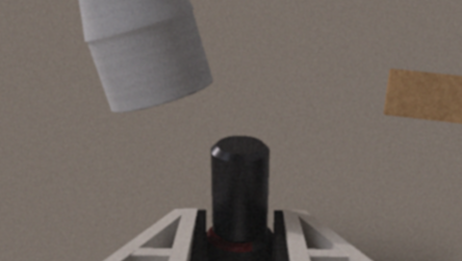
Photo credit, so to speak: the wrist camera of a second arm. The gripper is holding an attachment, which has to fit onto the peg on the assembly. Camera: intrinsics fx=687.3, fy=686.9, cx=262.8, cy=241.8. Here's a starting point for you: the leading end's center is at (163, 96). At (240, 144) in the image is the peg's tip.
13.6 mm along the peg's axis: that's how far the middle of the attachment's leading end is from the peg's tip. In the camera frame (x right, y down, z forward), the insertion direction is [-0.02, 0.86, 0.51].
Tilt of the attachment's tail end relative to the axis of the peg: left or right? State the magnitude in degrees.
left, 16 deg
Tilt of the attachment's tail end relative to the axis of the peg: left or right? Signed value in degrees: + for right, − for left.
-16
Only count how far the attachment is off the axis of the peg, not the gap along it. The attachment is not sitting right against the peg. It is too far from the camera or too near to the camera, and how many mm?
Too near to the camera, by 14.2 mm.
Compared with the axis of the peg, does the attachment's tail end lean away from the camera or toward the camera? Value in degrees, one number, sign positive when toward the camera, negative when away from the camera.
-10
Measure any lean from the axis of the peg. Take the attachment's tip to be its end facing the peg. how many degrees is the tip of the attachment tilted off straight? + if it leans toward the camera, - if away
+10°
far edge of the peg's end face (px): (239, 135)
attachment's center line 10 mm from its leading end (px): (140, 26)
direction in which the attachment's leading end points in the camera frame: [0.26, 0.89, 0.37]
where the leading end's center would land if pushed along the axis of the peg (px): (167, 181)
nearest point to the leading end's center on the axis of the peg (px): (240, 67)
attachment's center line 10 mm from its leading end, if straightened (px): (159, 25)
